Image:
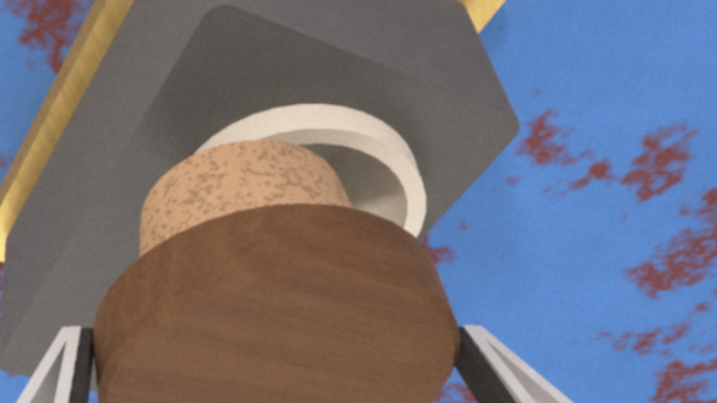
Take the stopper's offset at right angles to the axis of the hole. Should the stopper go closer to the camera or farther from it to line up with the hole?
Farther

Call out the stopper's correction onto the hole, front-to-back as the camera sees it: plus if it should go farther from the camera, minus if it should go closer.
+12.0 mm

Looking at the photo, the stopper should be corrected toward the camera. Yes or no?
No

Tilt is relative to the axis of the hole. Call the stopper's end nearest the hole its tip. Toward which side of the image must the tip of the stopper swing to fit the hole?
Right

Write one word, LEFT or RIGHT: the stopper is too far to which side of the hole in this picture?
LEFT

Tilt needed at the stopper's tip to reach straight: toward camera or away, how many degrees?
Away, 3°
